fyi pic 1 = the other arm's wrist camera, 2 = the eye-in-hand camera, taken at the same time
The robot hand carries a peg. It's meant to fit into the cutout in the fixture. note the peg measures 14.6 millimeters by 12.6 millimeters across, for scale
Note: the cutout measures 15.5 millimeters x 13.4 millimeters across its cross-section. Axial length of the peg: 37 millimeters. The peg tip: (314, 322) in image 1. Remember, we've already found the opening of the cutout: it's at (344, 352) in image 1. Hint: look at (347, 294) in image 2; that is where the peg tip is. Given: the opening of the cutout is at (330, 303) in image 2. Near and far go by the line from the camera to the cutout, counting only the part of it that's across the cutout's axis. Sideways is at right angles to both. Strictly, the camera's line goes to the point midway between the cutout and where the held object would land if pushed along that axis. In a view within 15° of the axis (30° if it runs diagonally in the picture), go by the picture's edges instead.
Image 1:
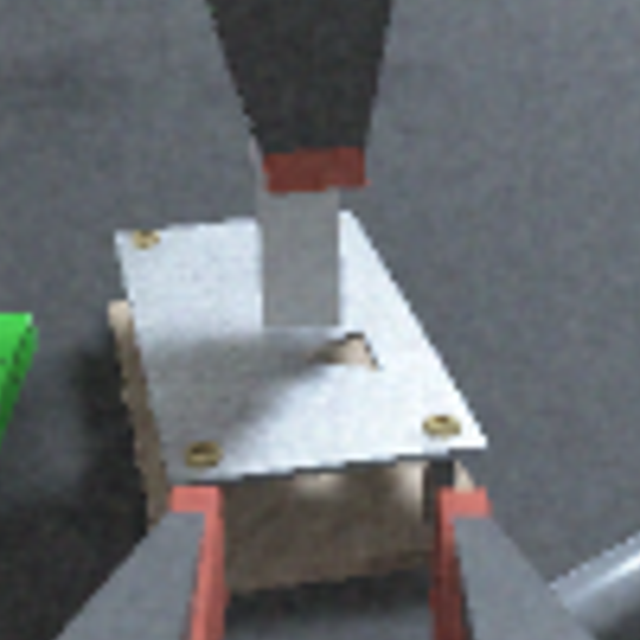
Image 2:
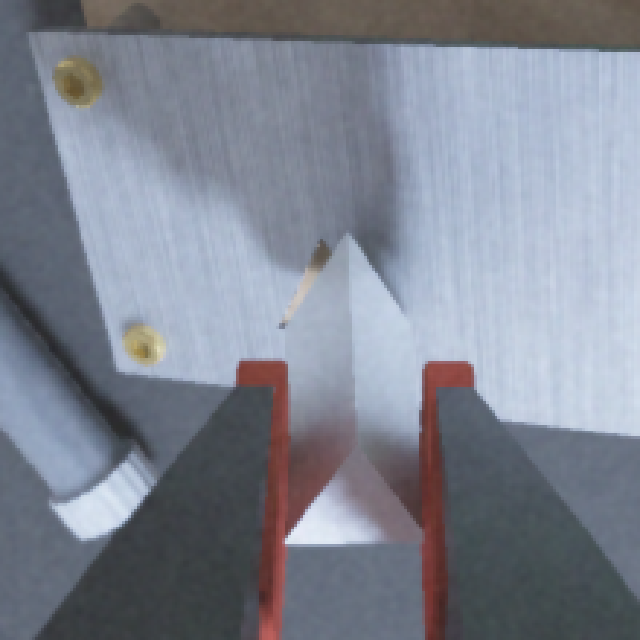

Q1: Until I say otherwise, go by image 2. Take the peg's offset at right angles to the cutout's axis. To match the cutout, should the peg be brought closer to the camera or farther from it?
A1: Farther

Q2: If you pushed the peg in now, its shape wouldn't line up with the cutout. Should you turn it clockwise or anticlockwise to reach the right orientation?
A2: Turn it anticlockwise.

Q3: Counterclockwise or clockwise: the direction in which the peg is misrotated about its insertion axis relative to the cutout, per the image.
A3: clockwise

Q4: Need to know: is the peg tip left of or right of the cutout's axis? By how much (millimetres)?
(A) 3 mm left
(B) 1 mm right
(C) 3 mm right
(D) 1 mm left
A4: B

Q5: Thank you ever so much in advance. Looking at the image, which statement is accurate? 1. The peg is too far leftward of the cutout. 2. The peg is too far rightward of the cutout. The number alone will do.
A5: 2

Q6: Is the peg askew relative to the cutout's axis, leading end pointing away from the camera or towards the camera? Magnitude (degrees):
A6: Away, 11°

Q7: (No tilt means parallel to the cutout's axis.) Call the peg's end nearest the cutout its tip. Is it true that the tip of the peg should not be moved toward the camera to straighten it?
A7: No

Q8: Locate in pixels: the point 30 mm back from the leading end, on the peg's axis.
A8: (354, 463)

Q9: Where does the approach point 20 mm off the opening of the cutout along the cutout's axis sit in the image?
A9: (266, 400)

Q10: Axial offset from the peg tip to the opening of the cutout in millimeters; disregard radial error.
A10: 4 mm

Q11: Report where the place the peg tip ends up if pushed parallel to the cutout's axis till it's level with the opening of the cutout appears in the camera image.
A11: (359, 277)

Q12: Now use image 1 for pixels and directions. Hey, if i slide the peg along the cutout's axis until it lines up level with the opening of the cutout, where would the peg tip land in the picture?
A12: (314, 343)
